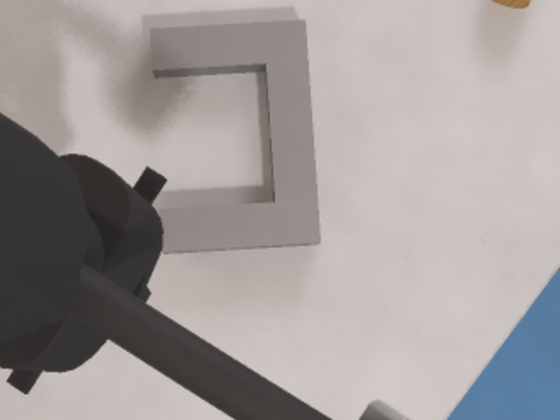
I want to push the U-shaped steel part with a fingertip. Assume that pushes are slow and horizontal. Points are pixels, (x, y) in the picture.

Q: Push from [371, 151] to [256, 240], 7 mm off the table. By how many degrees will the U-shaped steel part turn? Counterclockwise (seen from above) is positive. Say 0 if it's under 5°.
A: -29

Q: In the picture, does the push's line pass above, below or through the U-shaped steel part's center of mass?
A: Below it

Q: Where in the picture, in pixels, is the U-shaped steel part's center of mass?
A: [252, 136]

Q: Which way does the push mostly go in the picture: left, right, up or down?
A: left
